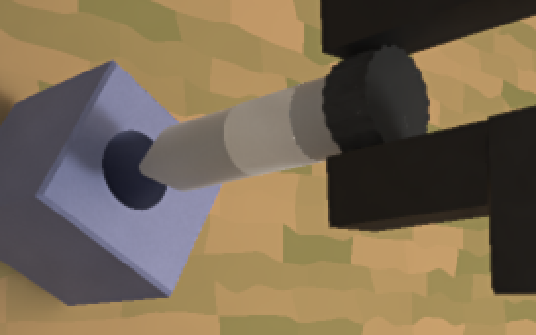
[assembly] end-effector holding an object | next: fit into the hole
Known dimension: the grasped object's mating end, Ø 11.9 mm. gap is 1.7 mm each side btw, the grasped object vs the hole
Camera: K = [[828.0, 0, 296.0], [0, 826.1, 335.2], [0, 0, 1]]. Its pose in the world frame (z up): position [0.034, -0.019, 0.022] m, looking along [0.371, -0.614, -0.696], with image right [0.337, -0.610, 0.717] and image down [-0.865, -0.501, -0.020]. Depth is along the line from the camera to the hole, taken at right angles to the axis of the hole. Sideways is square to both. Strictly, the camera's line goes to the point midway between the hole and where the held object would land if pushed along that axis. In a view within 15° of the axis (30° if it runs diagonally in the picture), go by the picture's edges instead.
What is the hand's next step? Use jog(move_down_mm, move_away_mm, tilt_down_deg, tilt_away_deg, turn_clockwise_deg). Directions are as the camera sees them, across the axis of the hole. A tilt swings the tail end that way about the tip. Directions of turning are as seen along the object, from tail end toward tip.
jog(-0.1, 1.0, 0, 0, 0)
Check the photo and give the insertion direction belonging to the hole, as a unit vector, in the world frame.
[0.00, 0.00, -1.00]
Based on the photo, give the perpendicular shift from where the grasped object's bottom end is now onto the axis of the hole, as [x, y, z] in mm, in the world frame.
[0.8, -0.6, 0.0]
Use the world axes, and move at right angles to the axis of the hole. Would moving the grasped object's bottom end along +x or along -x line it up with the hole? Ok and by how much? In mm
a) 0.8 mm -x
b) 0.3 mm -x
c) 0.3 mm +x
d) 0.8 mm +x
d
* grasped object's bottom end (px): [146, 168]
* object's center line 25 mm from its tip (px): [233, 144]
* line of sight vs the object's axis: 37 degrees
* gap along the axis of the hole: 4.5 mm
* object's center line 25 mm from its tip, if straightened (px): [233, 144]
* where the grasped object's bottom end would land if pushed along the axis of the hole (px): [132, 172]
